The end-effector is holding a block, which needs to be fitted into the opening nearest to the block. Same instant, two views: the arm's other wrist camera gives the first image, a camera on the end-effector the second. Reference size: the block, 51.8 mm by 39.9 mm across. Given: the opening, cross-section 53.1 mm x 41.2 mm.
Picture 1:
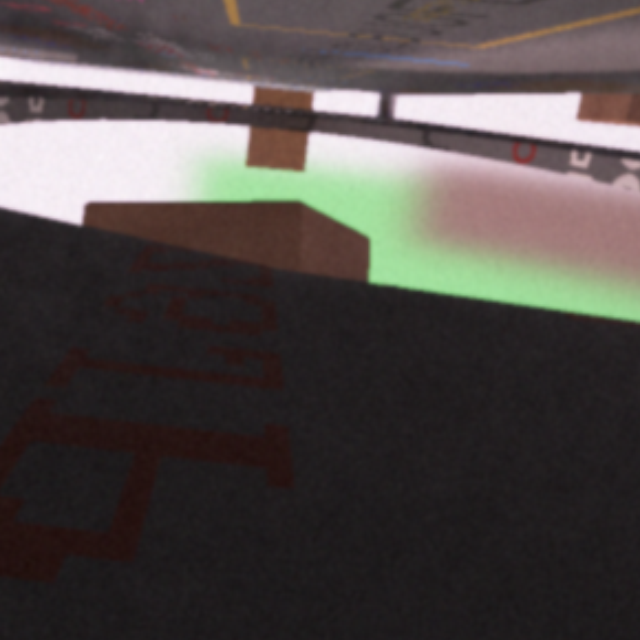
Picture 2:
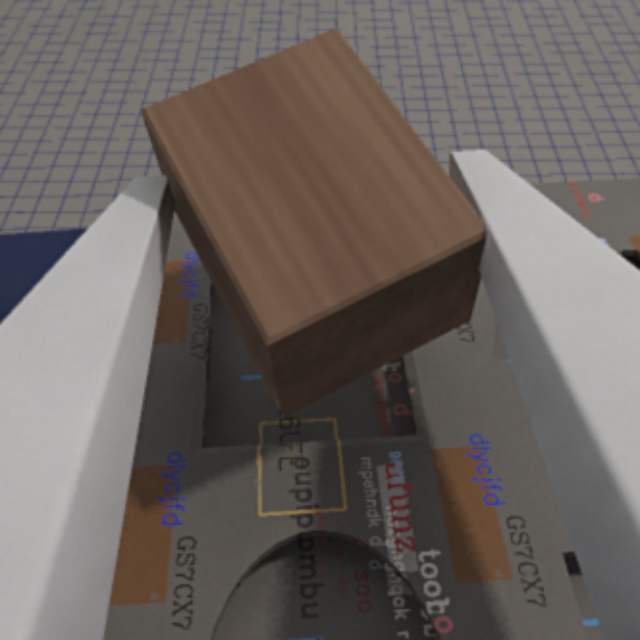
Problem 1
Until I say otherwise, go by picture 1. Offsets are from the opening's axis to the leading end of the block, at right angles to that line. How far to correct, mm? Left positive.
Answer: -3 mm
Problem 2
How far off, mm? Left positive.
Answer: 3 mm
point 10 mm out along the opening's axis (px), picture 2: (302, 302)
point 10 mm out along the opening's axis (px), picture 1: (266, 168)
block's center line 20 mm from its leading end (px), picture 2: (309, 209)
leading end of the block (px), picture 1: (246, 220)
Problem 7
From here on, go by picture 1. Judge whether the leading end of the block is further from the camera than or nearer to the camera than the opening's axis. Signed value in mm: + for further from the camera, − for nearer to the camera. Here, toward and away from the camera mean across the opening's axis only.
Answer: 0
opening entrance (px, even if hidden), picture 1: (271, 117)
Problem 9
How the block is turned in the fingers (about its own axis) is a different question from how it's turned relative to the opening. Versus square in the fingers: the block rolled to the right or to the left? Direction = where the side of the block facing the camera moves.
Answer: left
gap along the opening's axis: 21 mm
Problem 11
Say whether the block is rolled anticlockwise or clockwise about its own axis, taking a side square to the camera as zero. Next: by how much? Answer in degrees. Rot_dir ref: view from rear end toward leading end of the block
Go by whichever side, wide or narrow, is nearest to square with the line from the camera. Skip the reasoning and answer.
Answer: 23.4 deg anticlockwise
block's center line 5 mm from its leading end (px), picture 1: (244, 245)
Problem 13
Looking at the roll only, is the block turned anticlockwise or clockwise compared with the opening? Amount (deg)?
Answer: 23.8 deg anticlockwise
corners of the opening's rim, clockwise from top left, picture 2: (211, 258), (384, 249), (417, 432), (201, 445)
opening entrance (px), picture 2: (303, 336)
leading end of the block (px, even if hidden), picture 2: (314, 262)
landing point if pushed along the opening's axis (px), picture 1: (257, 115)
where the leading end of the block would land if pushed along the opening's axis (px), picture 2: (316, 334)
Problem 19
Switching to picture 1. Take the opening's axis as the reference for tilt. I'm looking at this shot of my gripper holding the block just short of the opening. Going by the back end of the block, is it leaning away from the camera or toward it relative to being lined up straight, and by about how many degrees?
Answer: Toward the camera, 18.7°
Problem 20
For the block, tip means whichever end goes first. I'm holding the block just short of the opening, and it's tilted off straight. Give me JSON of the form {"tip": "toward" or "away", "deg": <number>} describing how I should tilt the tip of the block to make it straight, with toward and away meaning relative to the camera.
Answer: {"tip": "toward", "deg": 18.7}
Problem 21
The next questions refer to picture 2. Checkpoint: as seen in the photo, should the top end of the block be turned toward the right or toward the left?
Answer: right
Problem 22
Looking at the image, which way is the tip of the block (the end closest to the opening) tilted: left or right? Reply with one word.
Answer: right
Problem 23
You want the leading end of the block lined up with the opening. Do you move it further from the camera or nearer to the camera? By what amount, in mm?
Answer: 0 mm
